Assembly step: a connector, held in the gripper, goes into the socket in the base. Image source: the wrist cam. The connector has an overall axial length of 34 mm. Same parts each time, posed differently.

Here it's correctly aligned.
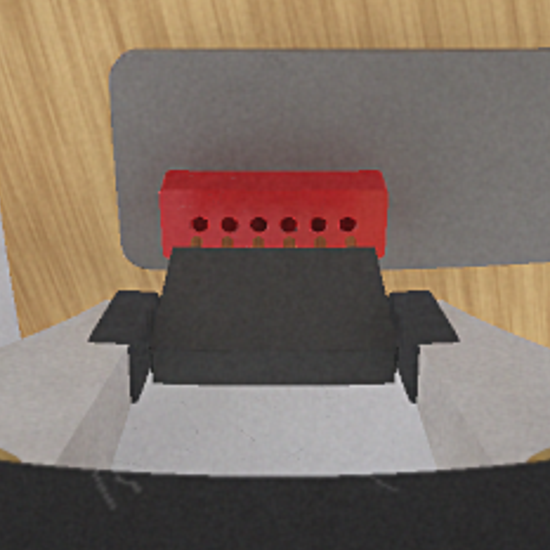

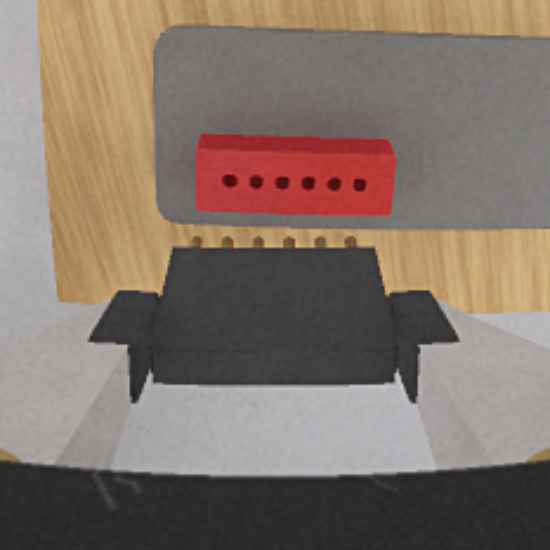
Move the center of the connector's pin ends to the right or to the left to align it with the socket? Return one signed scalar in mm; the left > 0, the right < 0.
-4.1
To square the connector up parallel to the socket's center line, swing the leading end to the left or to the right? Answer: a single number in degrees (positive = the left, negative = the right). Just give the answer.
0

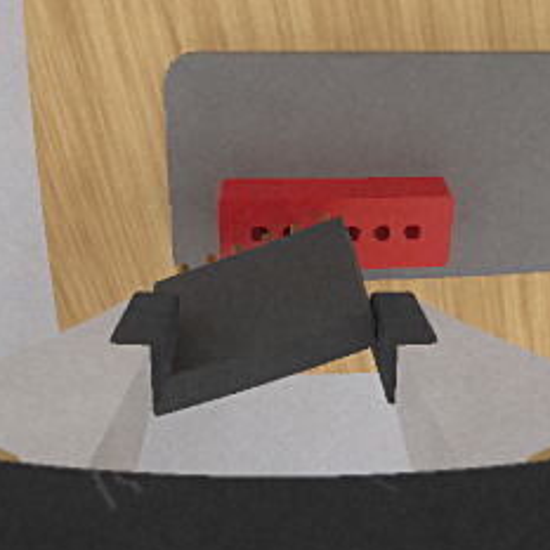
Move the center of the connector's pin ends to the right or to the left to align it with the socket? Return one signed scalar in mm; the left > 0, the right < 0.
-13.8
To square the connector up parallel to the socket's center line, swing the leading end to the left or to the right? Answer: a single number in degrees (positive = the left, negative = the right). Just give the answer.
-2

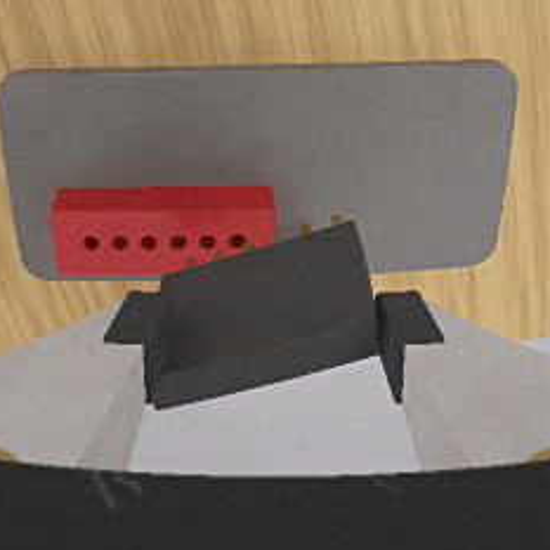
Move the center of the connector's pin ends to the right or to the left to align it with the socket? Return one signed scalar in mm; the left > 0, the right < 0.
16.8
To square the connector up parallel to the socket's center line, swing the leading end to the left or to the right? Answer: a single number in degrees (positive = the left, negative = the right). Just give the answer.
4

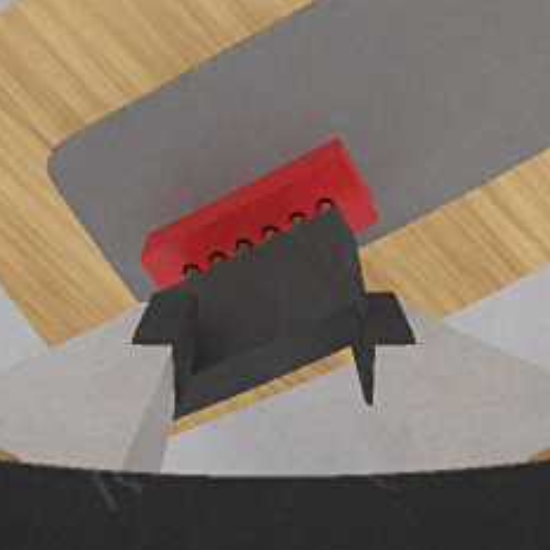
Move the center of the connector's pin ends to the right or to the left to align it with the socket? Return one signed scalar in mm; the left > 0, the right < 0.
0.0
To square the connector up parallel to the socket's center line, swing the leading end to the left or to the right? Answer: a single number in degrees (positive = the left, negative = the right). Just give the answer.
0

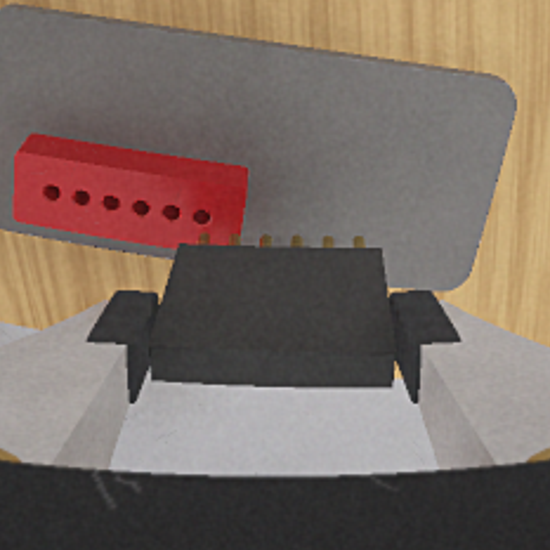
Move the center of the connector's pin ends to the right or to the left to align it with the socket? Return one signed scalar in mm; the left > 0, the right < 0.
26.2
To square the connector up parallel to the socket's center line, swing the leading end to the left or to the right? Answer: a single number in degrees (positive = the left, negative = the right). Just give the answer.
2

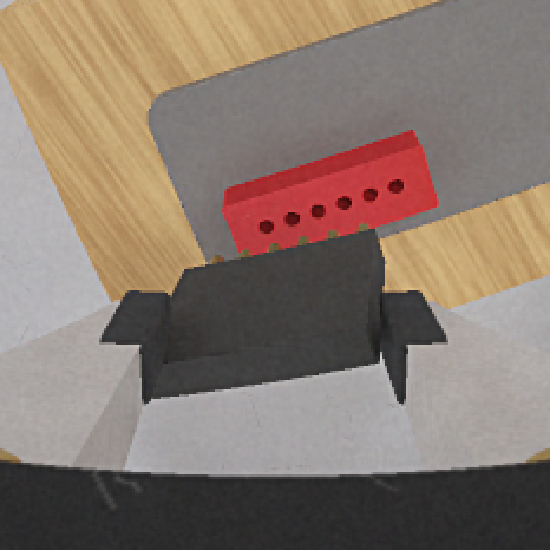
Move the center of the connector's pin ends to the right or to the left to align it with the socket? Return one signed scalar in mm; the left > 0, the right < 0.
-7.9
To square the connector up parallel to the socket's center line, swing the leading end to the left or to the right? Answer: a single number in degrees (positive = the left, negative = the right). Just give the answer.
9
